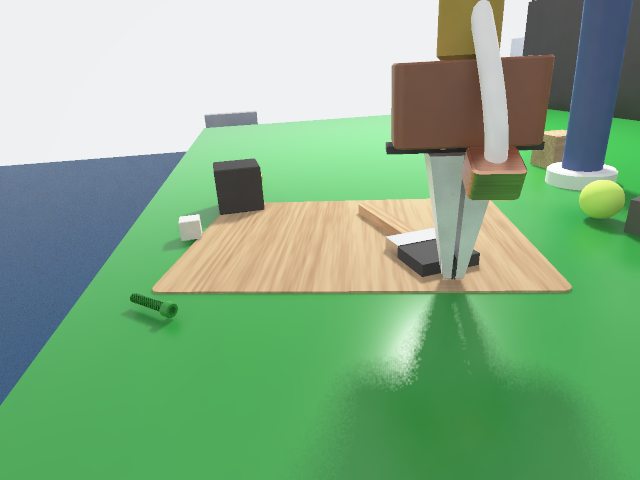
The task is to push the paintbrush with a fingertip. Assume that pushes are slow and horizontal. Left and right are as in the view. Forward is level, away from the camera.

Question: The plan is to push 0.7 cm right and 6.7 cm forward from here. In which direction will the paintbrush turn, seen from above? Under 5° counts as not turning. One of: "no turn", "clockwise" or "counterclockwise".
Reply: counterclockwise
